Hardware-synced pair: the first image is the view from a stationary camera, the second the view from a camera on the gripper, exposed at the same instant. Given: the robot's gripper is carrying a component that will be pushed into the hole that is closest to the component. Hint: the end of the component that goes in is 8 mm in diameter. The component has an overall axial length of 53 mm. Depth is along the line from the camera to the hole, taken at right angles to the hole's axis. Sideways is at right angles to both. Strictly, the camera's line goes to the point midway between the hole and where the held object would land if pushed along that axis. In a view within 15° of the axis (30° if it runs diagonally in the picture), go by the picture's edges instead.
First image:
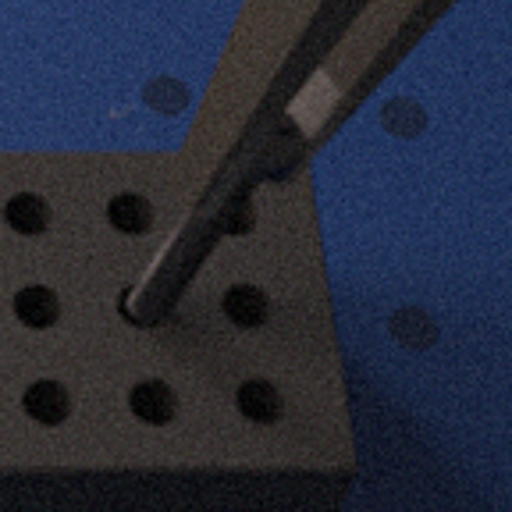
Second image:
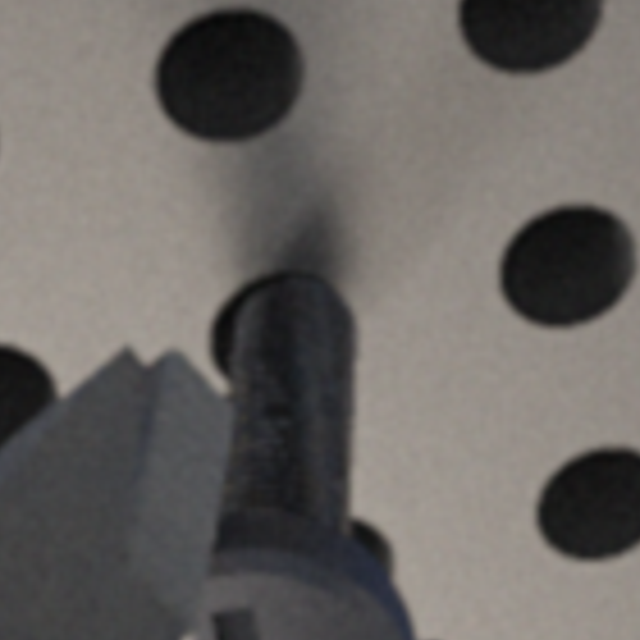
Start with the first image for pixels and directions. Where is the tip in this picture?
(147, 308)
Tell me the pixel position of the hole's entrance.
(142, 306)
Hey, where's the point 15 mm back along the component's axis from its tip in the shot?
(180, 259)
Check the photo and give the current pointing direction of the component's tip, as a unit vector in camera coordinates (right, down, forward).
[-0.29, 0.68, 0.67]
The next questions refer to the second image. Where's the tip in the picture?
(298, 334)
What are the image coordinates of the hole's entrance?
(280, 335)
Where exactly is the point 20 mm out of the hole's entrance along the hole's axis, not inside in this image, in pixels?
(334, 522)
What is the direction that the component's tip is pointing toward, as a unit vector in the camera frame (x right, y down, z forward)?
[0.00, -0.15, 0.99]
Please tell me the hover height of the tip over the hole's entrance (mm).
1.2
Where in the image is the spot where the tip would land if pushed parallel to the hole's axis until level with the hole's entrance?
(294, 324)
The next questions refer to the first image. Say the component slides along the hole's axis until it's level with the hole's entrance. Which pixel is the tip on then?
(146, 311)
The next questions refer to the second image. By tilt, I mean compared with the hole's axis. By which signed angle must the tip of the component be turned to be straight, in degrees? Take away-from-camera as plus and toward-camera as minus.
-16°
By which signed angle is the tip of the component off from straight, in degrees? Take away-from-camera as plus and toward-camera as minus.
+16°
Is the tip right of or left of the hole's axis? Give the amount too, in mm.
1.1 mm right
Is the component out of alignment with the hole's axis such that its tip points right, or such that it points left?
Right
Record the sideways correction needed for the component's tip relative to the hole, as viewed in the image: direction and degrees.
Left, 8°
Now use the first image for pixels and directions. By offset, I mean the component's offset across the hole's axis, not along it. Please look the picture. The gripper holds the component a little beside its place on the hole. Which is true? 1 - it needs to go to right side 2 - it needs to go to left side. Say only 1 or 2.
2
